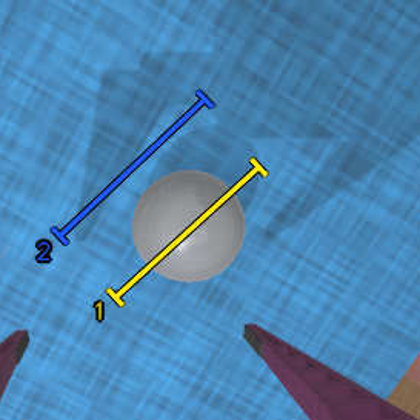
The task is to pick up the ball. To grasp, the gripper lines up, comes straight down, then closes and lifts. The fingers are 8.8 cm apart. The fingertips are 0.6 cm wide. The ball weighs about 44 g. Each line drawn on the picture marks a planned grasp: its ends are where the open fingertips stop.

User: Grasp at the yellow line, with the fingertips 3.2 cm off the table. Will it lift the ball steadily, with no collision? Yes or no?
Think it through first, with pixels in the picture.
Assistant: Open fingertips: (115, 297) and (258, 167)
Way in: clear.
The fingers overlap it by 2.0 cm from their tips.
Width at the pads: 4.9 cm
Once gripped, the pads press on it about 10° from head-on.
Weight: about 44 g
Center of mass: (187, 226), 0.1 cm horizontally from the middle of where it's gripped
The pads can hold that.
Answer: Yes
